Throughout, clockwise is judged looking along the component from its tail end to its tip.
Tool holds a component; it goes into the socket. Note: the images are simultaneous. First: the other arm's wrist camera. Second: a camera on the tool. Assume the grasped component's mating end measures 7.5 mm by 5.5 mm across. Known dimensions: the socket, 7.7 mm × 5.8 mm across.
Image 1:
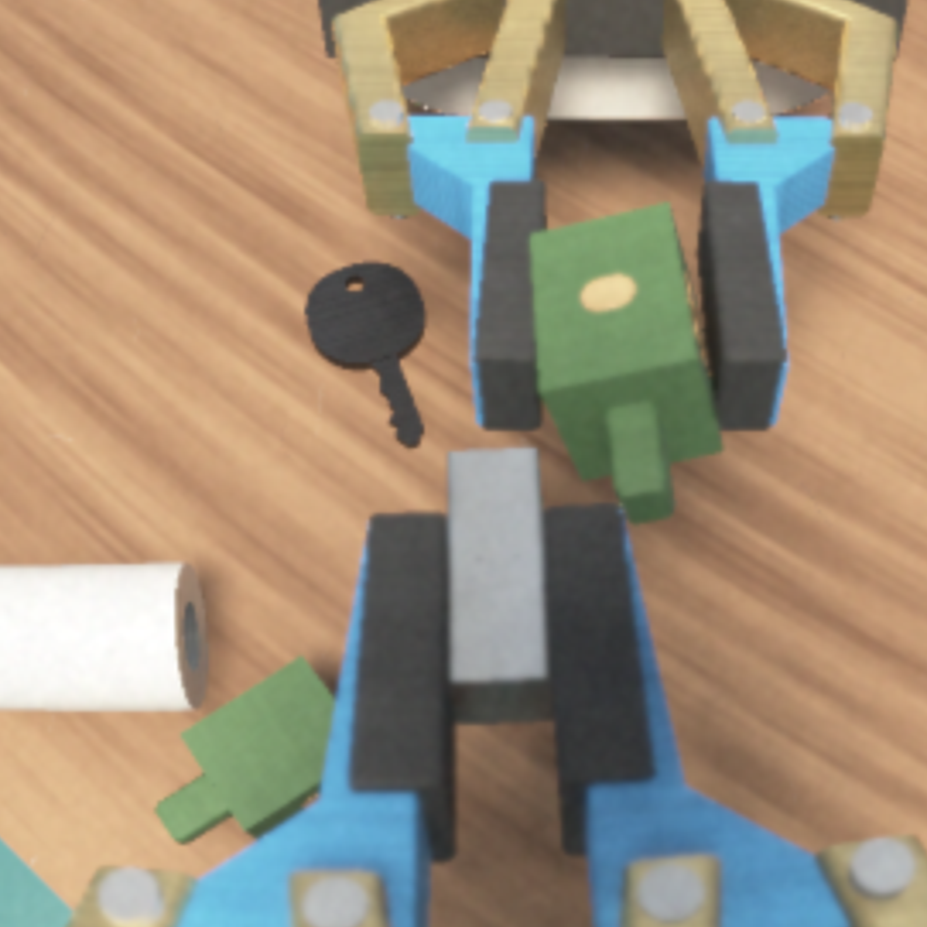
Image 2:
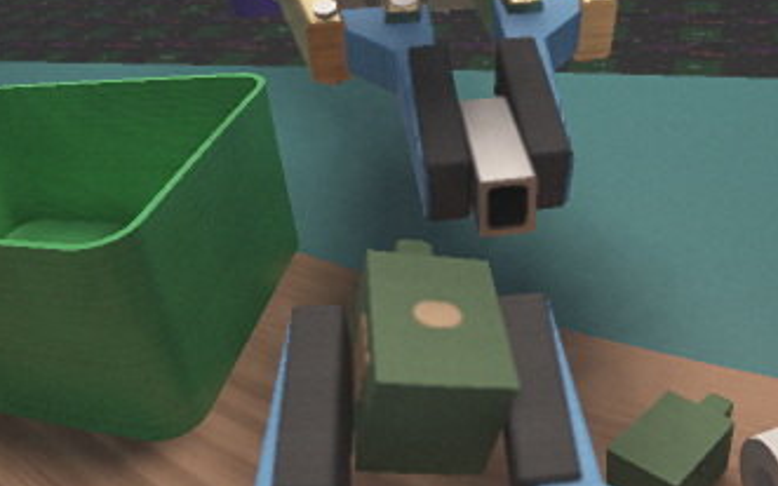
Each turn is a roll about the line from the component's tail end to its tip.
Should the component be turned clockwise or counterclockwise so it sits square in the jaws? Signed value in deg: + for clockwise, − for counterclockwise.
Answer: -15
